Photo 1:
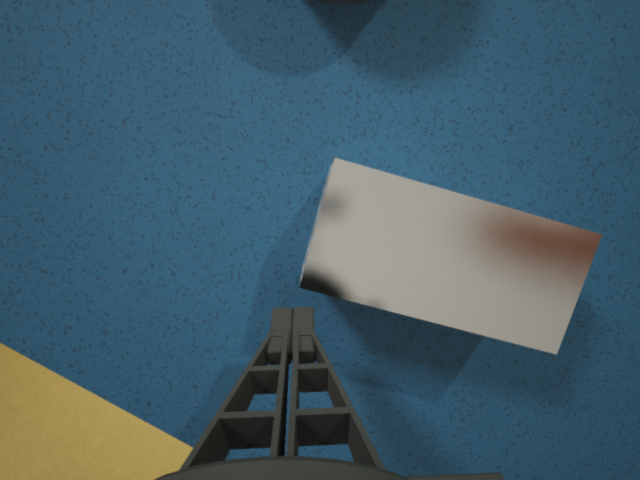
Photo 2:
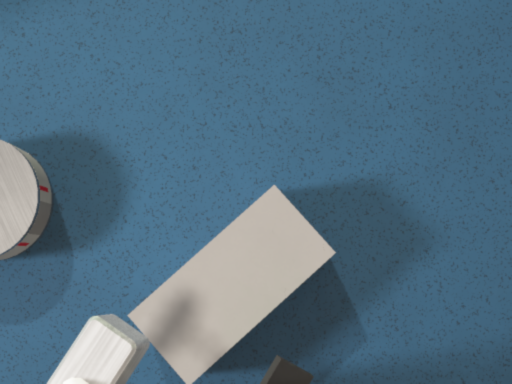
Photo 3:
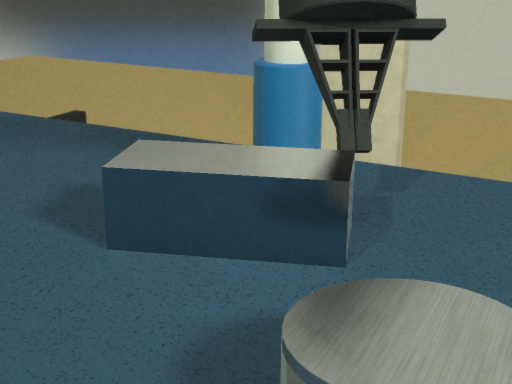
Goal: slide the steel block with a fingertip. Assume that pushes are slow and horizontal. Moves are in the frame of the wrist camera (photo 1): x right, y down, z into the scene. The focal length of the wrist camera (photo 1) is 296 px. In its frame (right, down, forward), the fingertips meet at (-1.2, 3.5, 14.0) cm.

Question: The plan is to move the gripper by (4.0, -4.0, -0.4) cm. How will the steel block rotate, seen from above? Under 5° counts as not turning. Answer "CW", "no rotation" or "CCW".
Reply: CW

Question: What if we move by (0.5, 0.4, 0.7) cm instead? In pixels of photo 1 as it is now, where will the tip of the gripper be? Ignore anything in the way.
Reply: (305, 317)

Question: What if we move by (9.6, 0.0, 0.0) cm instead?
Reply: (496, 313)

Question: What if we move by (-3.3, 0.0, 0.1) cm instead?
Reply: (224, 313)
